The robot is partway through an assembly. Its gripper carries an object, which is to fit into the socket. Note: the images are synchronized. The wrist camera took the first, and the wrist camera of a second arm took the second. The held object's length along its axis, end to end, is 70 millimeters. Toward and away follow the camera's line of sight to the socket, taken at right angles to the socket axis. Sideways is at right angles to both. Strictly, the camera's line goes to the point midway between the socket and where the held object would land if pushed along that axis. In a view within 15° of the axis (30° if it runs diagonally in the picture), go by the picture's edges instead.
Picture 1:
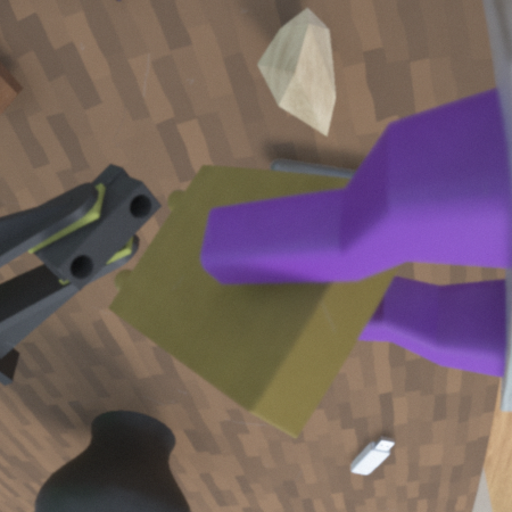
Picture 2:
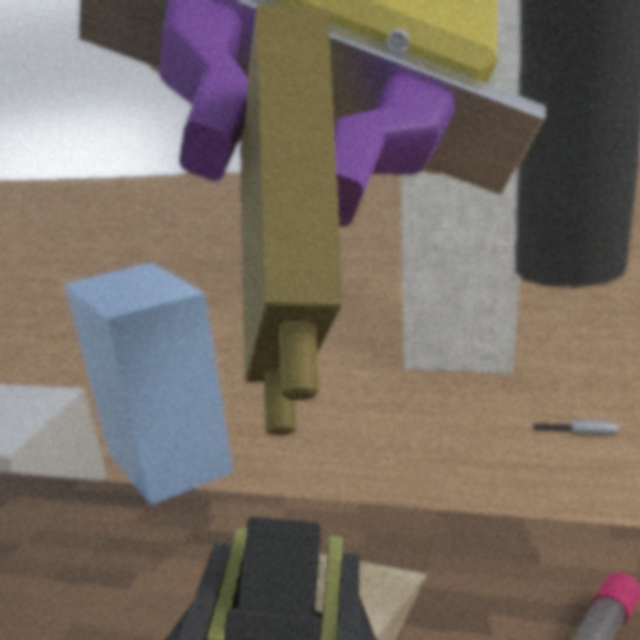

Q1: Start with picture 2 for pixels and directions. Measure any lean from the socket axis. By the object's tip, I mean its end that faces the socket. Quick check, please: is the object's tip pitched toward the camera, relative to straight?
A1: Yes

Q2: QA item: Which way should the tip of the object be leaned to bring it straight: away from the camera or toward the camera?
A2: The tip should be leaned 2.3° away from the camera.
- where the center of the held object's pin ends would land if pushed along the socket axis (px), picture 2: (279, 529)
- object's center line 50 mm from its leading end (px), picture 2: (281, 172)

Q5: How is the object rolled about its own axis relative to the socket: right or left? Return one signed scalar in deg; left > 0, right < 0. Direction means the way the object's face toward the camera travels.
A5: -10.5

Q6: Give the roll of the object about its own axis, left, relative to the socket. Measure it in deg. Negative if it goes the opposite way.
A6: -10.5

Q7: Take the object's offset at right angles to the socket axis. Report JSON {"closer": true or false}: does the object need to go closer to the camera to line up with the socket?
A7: {"closer": true}

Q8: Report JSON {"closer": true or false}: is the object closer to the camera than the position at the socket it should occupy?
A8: {"closer": false}

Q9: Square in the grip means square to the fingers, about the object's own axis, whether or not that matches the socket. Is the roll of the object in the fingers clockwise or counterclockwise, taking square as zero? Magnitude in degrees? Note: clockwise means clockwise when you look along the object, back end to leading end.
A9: clockwise, 0.9 degrees
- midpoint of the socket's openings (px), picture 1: (111, 236)
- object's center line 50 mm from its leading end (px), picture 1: (269, 284)
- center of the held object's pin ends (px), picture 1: (151, 240)

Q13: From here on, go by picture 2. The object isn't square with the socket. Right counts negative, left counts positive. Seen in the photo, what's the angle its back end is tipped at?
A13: 7.1°

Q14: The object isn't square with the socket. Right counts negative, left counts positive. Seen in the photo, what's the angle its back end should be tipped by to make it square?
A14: -7.1°
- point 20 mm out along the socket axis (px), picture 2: (299, 416)
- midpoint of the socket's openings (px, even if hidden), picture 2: (289, 528)
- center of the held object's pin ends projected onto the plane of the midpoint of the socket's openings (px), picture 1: (117, 221)
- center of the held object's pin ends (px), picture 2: (289, 416)
